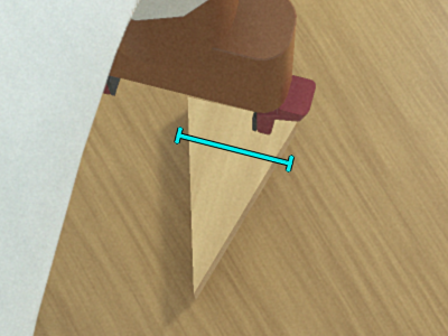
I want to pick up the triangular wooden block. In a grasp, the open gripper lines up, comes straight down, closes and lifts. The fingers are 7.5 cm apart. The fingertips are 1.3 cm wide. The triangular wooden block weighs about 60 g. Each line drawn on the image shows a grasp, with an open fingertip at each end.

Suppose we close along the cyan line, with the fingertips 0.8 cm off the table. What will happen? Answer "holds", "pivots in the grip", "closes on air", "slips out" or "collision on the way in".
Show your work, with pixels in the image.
Open fingertips: (178, 135) and (289, 163)
Way in: clear.
The fingers overlap it by 1.5 cm from their tips.
Width at the pads: 6.1 cm
Once gripped, the pads press on it about 15° from head-on.
Weight: about 60 g
Center of mass: (227, 174), 1.8 cm horizontally from the middle of where it's gripped
The pads can hold that.
Answer: holds
